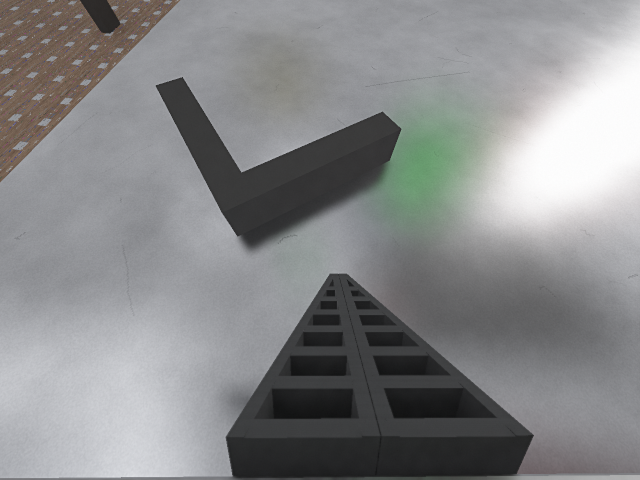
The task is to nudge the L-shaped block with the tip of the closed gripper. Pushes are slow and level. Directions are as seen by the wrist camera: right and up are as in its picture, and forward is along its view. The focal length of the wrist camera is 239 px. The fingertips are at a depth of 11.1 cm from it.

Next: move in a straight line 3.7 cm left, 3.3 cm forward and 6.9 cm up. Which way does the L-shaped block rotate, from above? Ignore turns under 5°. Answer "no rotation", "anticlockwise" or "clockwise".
anticlockwise
